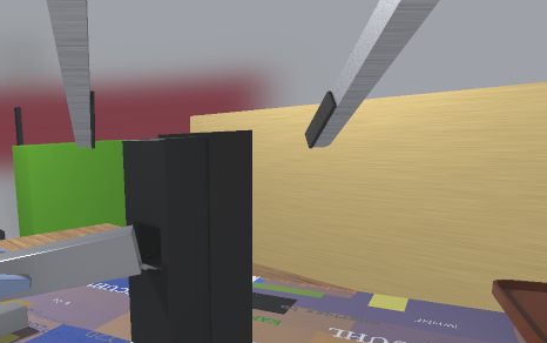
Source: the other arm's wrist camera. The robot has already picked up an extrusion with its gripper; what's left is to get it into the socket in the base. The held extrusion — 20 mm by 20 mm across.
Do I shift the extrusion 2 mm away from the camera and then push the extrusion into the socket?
Not yet. Swing the extrusion's tail end 35 degrees towards the camera, pivoting on its tip. Twist it 2 degrees clockwise, as seen from its tail end. Then make that move, and push it straight in.

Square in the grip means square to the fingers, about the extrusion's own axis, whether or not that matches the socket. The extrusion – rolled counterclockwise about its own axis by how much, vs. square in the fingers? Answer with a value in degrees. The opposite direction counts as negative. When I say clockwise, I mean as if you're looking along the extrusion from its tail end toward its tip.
16

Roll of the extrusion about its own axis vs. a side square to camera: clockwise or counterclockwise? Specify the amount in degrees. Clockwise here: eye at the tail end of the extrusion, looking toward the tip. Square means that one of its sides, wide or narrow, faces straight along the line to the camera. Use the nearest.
14 degrees clockwise
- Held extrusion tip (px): (136, 248)
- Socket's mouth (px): (146, 246)
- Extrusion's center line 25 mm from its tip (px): (86, 259)
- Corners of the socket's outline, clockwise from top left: (135, 223), (157, 229), (159, 271), (136, 262)
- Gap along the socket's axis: 7 mm
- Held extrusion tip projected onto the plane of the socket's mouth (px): (149, 246)
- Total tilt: 35 degrees
